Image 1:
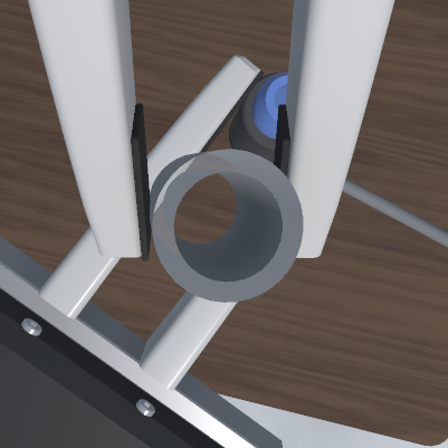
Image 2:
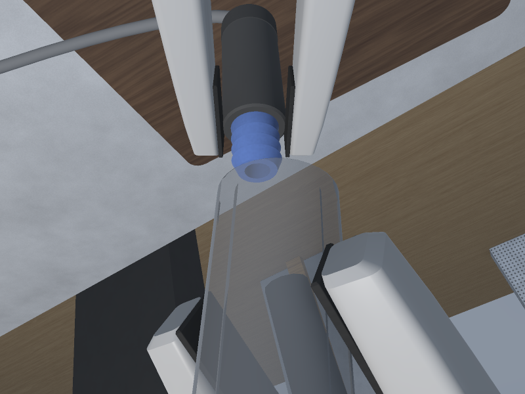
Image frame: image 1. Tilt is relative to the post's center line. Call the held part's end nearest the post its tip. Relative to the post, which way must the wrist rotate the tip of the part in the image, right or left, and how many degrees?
Right, 3 degrees
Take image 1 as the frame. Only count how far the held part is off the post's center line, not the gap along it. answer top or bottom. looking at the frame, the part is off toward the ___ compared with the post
bottom
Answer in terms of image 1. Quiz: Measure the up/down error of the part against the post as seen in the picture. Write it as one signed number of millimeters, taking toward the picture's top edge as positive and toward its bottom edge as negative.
-24.7 mm
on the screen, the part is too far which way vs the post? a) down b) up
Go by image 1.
a
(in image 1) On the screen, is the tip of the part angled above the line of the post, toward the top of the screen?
Yes
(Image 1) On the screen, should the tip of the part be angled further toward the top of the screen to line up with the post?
No
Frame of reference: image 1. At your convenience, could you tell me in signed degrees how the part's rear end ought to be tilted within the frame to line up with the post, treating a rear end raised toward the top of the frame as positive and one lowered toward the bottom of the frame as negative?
+5°
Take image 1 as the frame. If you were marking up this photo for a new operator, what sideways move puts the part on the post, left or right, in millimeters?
Right, 21.1 mm
